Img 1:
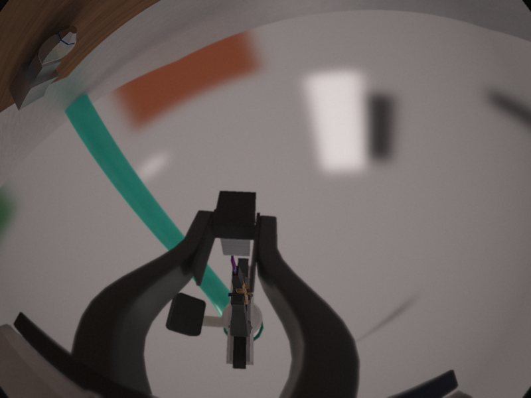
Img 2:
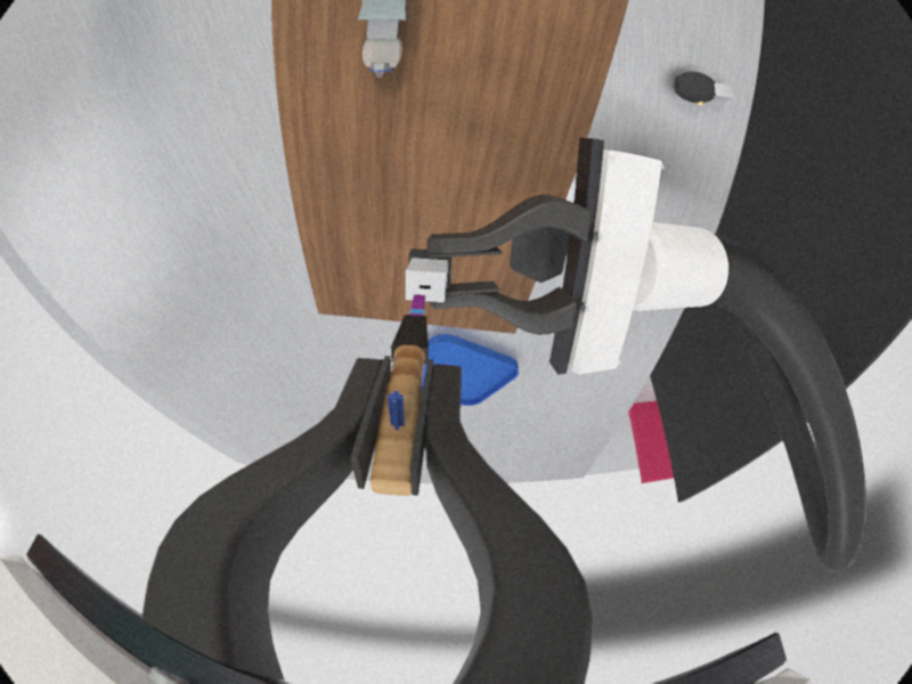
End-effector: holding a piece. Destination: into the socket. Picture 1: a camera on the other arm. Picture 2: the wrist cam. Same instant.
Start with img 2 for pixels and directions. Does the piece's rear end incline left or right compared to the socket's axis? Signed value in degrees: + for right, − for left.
+4
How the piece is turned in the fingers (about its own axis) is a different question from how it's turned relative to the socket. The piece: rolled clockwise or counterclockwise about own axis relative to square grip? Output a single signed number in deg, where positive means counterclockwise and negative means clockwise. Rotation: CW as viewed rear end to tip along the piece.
0
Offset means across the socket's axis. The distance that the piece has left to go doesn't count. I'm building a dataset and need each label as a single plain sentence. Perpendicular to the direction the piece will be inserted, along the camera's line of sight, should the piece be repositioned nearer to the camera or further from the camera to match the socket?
It should be repositioned further from the camera.
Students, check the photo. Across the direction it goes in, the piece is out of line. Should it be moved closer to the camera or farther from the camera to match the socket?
Farther
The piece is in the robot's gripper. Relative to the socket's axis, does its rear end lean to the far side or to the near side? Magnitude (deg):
4° to the far side
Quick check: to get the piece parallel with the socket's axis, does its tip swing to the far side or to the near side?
Far side
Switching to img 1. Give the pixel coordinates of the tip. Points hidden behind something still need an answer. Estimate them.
(232, 258)
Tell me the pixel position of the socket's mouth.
(237, 242)
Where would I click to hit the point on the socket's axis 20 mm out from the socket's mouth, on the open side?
(239, 262)
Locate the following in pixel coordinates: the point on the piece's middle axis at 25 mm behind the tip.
(237, 278)
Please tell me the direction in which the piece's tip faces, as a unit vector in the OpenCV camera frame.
[-0.01, -0.74, -0.67]
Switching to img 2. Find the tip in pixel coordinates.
(419, 295)
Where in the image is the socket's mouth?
(425, 287)
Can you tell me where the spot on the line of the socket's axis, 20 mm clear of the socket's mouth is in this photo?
(417, 311)
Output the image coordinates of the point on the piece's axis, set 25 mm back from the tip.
(411, 342)
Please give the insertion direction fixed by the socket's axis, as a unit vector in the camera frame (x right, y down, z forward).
[0.03, -0.53, 0.85]
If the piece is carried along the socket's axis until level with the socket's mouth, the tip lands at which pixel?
(425, 278)
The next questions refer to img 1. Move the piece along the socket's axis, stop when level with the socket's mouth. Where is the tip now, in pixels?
(230, 241)
